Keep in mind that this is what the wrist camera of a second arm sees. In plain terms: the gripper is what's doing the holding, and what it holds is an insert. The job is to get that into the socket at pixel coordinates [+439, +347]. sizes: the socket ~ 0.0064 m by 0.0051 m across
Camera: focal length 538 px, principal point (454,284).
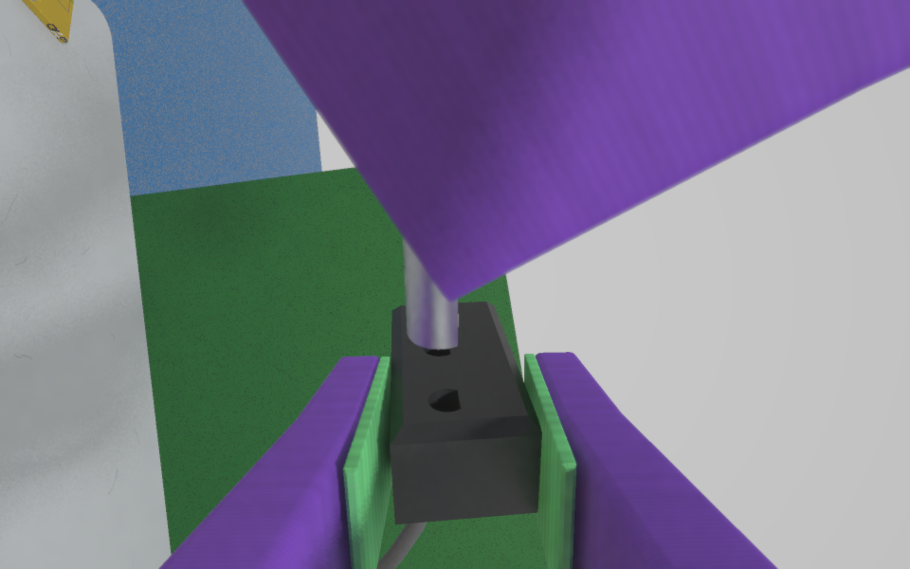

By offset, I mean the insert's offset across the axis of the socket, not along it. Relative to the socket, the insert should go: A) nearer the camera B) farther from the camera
B
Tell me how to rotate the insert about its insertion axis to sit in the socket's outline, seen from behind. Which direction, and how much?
Counterclockwise, 6 degrees
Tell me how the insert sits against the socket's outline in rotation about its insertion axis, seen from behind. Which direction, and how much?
Clockwise, 6 degrees
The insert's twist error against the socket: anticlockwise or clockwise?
The twist error is clockwise.
